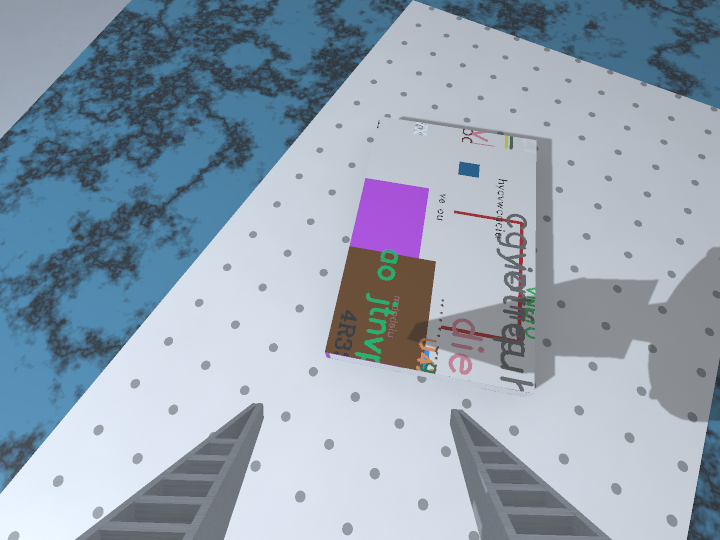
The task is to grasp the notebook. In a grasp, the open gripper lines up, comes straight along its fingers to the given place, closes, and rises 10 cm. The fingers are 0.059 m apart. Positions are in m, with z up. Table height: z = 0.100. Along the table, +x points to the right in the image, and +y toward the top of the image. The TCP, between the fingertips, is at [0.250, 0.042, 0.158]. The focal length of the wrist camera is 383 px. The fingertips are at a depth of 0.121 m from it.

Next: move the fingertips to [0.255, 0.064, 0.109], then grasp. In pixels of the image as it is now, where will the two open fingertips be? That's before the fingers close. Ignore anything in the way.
[302, 367] and [432, 370]

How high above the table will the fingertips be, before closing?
0.009 m

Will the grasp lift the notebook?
No.
